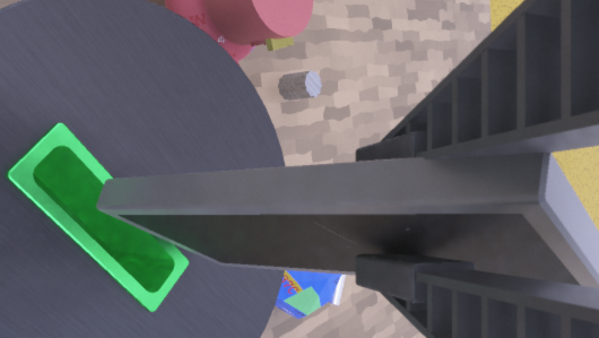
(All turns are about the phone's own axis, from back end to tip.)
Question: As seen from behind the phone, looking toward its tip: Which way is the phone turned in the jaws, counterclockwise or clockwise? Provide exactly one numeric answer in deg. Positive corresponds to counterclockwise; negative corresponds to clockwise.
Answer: -22

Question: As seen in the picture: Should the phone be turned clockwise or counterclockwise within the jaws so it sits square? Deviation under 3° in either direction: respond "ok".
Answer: counterclockwise
